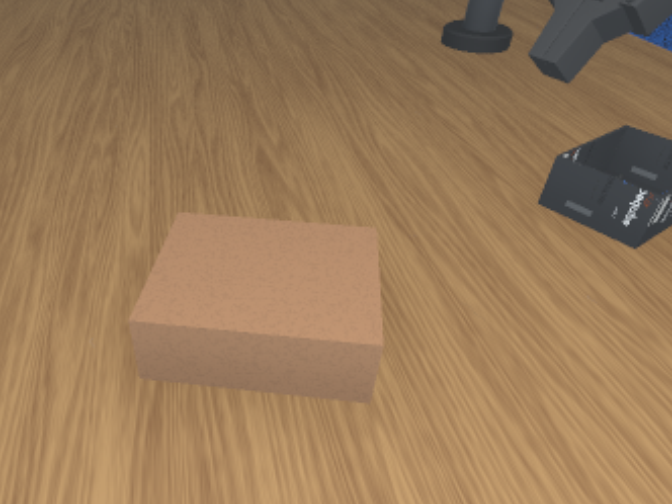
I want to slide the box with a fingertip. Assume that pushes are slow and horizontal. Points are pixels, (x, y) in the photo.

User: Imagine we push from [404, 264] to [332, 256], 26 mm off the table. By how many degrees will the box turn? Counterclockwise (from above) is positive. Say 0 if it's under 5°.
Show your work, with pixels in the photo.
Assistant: In the photo, it goes mostly left.
The center of mass is at [265, 298]. Projected to the push's height, it's at [265, 290].
The push's line passes above the center of mass.
Pushing left, above the center of mass, turns it counterclockwise.
Answer: 15
